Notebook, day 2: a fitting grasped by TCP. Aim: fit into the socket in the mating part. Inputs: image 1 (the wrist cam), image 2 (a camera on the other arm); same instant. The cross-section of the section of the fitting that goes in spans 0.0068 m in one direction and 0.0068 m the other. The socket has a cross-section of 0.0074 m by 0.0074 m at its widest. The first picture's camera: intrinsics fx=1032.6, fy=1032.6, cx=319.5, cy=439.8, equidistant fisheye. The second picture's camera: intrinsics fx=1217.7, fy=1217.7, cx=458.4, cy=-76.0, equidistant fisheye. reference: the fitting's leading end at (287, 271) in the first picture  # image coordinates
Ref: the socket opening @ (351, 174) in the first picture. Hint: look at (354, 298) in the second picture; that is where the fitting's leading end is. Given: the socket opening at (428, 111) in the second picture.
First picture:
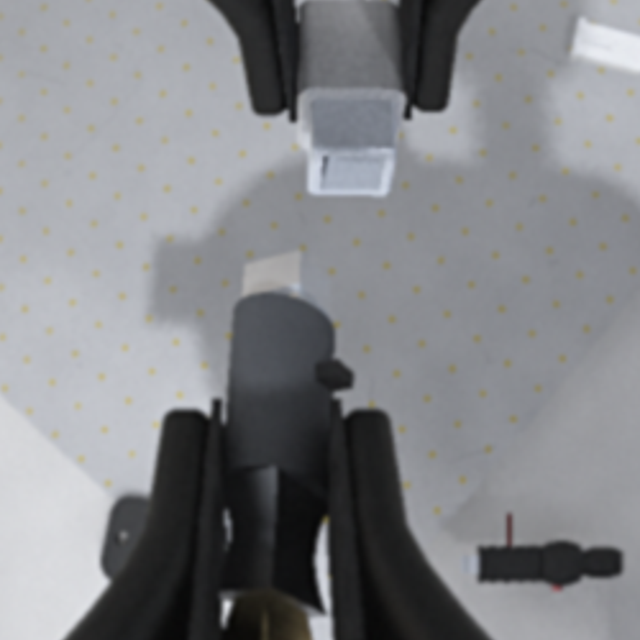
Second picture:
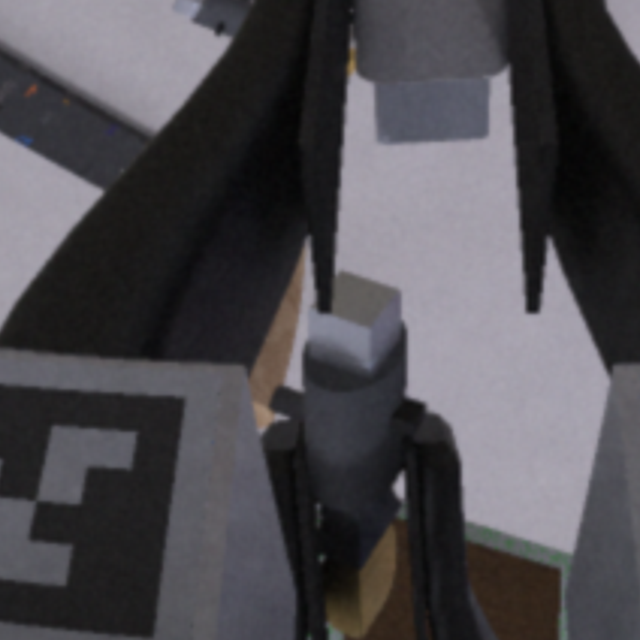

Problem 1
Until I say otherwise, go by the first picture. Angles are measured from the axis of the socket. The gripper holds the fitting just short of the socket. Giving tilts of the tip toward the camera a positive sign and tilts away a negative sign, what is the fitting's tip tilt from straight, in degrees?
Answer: -4°
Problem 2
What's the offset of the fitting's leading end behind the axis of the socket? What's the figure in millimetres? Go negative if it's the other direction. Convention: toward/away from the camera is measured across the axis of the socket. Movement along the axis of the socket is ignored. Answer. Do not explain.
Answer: -7
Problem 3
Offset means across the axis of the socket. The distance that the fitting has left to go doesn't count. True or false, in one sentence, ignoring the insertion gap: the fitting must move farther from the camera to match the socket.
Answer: True, it must move farther from the camera.
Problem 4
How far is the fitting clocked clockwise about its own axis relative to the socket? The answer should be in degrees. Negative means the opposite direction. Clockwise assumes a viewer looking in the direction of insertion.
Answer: -29
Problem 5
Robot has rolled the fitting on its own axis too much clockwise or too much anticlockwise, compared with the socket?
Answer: anticlockwise
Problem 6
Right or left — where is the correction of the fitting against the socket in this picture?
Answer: Right
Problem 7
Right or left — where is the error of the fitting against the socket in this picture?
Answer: Left
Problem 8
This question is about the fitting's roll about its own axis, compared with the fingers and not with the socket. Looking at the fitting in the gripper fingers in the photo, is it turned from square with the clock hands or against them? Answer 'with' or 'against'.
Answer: against
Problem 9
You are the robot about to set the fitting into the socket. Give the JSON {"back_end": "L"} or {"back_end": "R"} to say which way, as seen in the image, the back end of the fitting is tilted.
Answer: {"back_end": "L"}
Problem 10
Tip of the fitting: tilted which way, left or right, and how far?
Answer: 2° to the right
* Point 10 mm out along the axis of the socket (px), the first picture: (354, 244)
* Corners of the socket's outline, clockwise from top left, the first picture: (322, 156), (385, 157), (379, 191), (320, 190)
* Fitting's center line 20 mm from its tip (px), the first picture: (278, 441)
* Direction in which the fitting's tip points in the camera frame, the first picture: [0.03, -0.92, 0.40]
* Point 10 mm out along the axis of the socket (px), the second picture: (429, 192)
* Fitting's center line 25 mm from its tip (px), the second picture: (356, 464)
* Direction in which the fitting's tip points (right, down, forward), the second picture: [0.04, -0.91, -0.41]
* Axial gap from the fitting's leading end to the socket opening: 17 mm
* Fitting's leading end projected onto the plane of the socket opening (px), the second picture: (345, 161)
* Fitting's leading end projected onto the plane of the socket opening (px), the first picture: (287, 141)
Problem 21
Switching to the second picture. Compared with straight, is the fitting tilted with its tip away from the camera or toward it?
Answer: It's tilted with its tip away from the camera.
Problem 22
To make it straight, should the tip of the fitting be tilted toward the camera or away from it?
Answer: The tip should be tilted 4° toward the camera.
